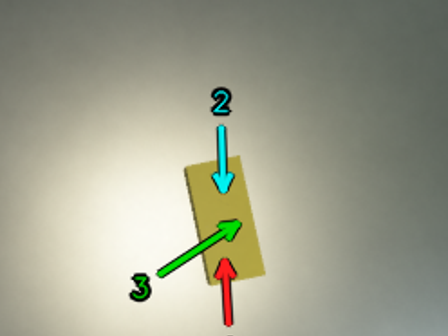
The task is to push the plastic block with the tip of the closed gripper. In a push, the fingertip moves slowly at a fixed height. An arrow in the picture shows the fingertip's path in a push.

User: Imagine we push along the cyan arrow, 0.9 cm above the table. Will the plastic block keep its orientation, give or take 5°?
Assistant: Yes

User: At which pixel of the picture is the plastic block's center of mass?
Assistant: [223, 220]

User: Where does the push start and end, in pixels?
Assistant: From [221, 127] to [223, 189]
